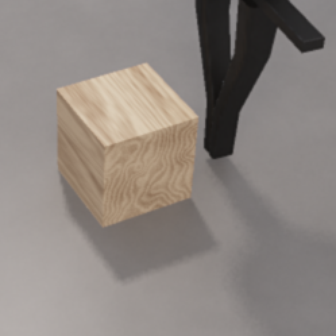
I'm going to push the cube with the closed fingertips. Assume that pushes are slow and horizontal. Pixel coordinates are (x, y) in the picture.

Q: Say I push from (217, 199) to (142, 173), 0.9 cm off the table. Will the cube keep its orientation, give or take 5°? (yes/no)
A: no
